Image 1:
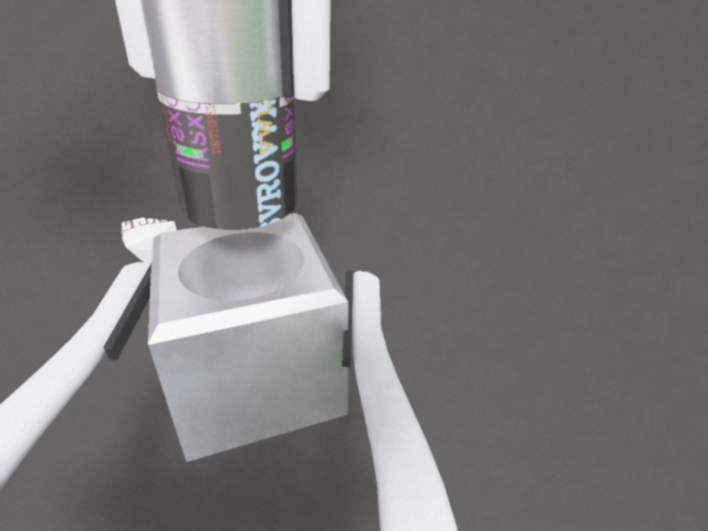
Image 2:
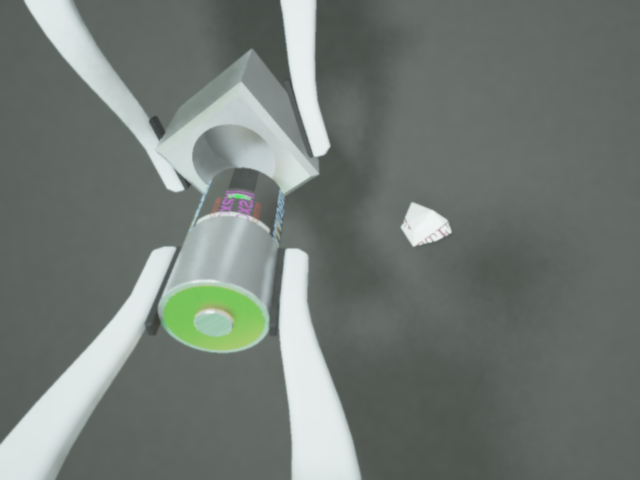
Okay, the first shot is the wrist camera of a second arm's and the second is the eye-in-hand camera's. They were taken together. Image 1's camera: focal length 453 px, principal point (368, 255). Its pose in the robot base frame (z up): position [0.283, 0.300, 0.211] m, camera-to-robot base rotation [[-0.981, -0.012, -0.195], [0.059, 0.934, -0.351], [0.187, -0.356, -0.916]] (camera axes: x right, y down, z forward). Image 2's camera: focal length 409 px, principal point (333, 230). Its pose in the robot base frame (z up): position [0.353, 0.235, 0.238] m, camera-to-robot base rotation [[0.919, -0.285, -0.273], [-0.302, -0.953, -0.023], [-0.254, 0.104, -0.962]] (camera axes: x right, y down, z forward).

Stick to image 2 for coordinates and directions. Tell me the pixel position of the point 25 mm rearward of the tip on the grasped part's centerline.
(232, 250)

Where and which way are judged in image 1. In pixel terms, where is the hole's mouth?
(242, 262)

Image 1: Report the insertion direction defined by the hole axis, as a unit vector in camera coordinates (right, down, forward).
[-0.02, 0.84, 0.54]

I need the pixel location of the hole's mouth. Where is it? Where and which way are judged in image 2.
(234, 162)

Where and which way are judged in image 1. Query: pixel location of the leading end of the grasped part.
(240, 202)

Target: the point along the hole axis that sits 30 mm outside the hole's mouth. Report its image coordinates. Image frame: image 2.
(220, 215)

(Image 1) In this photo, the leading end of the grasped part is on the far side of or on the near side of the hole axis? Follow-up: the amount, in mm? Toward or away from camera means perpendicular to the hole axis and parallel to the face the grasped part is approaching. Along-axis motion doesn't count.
far side, 9.5 mm

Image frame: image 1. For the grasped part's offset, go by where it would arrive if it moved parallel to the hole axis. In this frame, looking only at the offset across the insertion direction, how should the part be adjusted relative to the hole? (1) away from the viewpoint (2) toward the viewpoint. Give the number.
2

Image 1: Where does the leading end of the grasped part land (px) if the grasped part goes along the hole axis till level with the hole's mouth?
(245, 240)

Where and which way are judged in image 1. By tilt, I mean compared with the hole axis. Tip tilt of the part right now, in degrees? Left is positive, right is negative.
+2°

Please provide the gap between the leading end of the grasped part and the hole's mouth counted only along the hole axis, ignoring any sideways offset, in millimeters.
10.2 mm

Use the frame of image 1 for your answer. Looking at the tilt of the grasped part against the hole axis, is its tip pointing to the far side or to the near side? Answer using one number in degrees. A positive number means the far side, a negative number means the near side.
1

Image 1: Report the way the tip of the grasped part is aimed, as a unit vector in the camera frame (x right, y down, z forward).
[-0.06, 0.83, 0.55]

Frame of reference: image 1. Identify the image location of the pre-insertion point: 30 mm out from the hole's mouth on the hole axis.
(222, 130)

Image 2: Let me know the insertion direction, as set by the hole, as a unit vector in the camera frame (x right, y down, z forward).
[-0.06, -0.62, 0.78]

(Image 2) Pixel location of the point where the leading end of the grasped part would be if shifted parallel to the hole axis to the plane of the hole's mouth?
(248, 184)

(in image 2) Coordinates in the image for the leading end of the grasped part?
(245, 201)

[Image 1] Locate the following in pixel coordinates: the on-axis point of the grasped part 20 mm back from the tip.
(230, 115)

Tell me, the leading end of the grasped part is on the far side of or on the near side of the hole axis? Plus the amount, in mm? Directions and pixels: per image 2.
far side, 7.2 mm

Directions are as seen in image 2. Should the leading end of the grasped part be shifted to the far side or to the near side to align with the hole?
near side
